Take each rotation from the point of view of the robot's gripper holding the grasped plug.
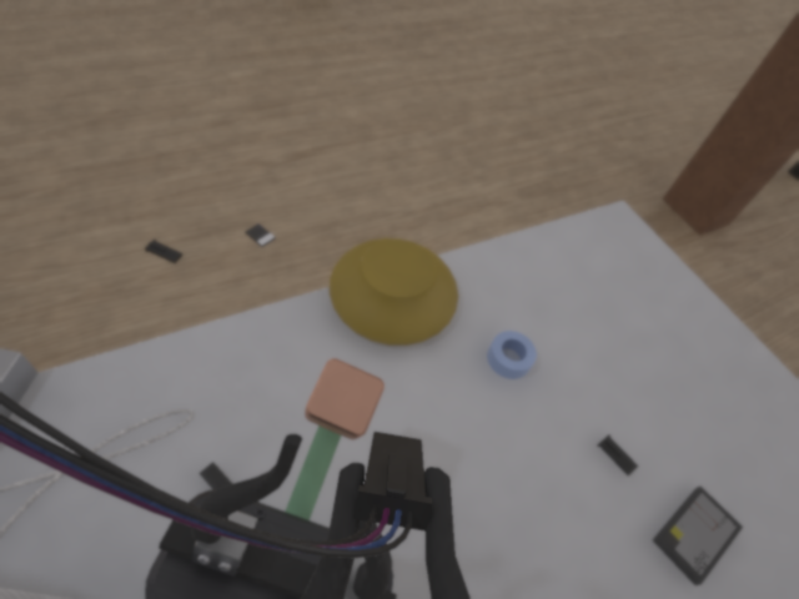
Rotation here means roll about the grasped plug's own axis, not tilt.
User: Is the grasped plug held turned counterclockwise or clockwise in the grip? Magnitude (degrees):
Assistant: 7° clockwise
